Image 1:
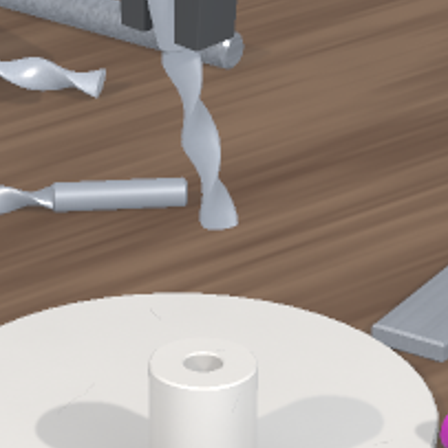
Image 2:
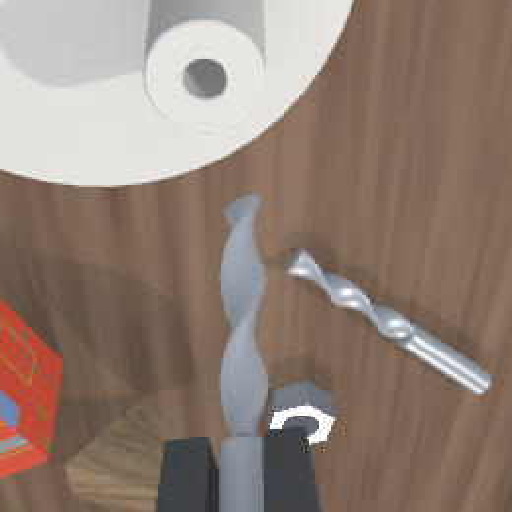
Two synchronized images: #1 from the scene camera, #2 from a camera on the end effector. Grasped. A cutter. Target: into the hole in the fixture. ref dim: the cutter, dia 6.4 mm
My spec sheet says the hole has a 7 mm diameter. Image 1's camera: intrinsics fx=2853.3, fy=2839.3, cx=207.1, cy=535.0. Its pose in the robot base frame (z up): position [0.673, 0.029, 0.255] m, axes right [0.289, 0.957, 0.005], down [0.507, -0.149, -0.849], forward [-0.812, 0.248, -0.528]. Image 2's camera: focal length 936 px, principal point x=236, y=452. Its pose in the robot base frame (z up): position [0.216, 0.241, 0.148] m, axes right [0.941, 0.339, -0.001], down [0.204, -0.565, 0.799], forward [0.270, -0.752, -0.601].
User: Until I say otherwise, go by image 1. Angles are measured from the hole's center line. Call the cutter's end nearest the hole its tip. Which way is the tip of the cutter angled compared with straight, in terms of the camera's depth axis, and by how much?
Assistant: Away from the camera, 8.9°
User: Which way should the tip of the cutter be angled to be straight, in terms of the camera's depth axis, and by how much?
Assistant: Toward the camera, 8.9°
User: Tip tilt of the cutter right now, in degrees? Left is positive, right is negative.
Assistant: -11.3°
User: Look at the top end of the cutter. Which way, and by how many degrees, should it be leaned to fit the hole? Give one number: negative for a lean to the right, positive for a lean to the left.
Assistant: -11.3°
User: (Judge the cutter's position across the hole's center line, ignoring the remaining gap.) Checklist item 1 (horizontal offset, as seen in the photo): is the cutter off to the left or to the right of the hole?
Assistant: Right
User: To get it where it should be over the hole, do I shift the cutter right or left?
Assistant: left
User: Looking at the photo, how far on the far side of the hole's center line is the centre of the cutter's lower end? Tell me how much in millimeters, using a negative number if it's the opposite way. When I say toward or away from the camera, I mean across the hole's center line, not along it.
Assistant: -5.4
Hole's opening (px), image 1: x=203, y=361
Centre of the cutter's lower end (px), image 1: x=219, y=224
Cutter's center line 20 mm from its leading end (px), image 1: x=197, y=128
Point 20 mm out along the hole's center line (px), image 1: x=203, y=262
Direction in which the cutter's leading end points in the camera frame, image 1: [0.19, 0.74, 0.64]
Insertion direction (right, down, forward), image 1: [0.00, 0.85, 0.53]
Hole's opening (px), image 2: x=204, y=80
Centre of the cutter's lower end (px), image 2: x=242, y=205
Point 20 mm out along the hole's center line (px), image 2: x=201, y=156
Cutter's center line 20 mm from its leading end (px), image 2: x=243, y=328
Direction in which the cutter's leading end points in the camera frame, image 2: [0.00, -0.92, 0.38]
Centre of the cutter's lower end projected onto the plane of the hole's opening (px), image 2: x=242, y=86
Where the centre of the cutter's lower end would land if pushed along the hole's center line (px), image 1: x=218, y=376
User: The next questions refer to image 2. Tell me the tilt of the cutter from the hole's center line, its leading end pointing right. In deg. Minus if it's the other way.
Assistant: -0.6
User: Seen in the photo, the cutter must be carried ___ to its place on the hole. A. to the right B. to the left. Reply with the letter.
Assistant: B
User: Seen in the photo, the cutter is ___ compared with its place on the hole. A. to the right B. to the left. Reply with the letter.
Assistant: A
